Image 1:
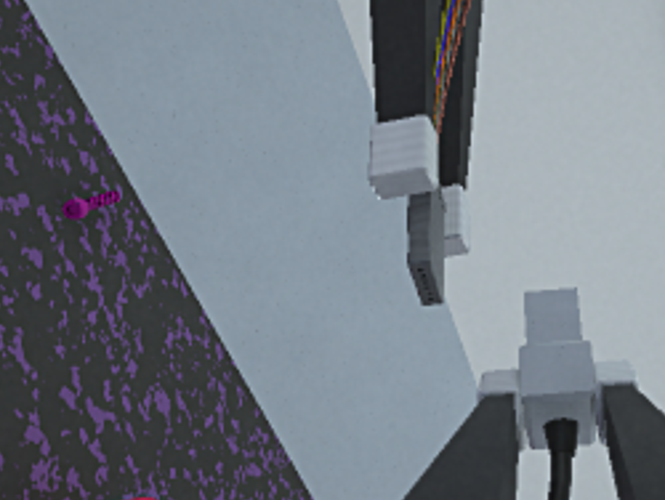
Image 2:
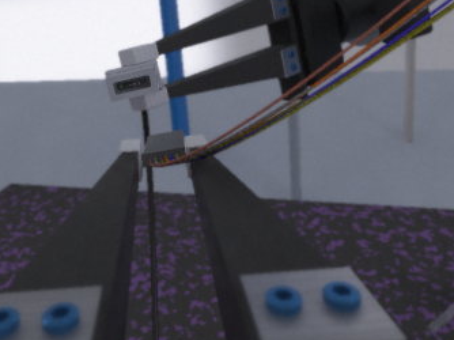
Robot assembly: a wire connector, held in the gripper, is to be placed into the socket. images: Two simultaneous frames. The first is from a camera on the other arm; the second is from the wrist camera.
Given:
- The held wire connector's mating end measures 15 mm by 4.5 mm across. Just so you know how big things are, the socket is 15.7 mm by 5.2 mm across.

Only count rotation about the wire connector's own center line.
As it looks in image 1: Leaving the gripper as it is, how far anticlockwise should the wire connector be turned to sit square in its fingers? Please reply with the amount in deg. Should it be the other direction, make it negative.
8
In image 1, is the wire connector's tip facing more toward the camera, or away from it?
Toward
